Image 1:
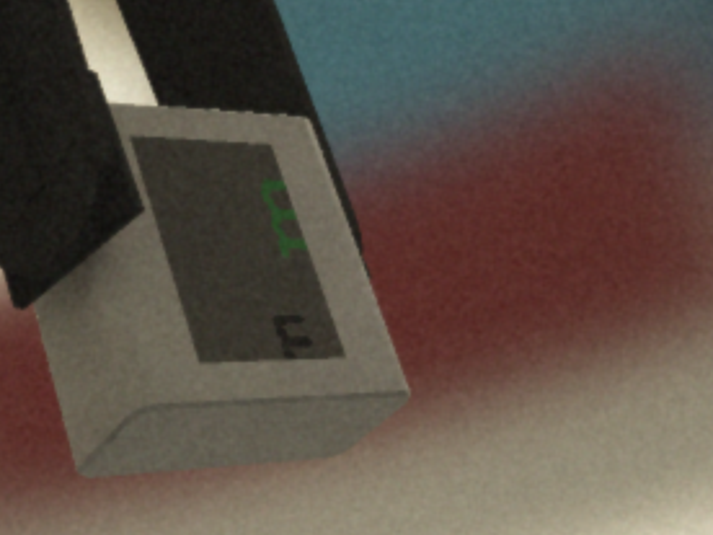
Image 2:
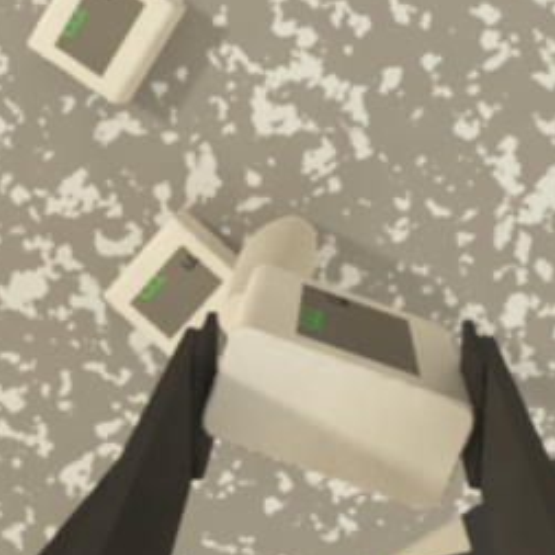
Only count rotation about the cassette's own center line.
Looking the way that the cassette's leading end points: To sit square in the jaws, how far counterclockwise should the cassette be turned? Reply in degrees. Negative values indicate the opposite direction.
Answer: 19
